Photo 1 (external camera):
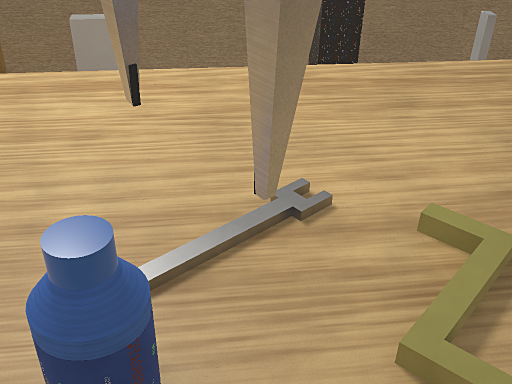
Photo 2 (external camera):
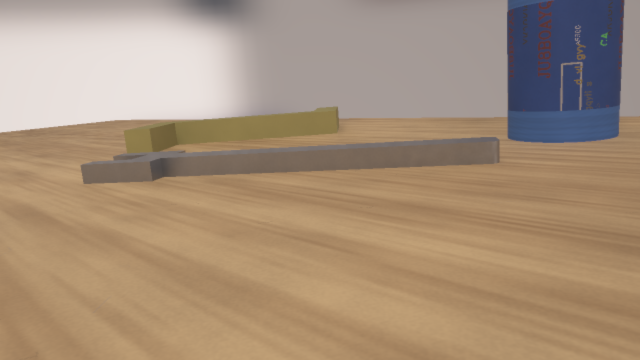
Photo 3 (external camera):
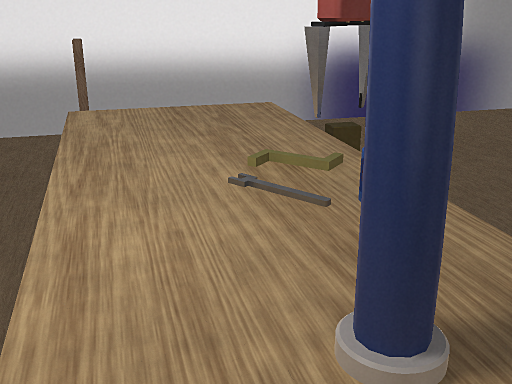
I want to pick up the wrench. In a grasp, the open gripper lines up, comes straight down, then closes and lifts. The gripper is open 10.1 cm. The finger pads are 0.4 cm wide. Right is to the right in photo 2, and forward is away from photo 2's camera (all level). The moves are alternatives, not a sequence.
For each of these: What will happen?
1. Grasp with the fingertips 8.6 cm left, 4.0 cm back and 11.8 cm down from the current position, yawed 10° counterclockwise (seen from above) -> It's held firmly, and lifts cleanly.
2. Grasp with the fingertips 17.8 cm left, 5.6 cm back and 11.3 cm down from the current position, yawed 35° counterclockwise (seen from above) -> The fingers miss it, and close on air.
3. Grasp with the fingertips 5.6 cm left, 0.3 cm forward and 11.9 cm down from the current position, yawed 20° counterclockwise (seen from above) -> A finger hits the wrench on the way in.
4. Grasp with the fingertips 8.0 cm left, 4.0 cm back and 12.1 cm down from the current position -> It's held firmly, and lifts cleanly.
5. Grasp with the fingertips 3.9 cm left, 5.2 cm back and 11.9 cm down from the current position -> It's held firmly, and lifts cleanly.
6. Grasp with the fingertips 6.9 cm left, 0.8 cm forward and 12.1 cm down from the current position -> A finger hits the wrench on the way in.
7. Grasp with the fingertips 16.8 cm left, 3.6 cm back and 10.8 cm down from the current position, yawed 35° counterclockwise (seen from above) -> The fingers miss it, and close on air.
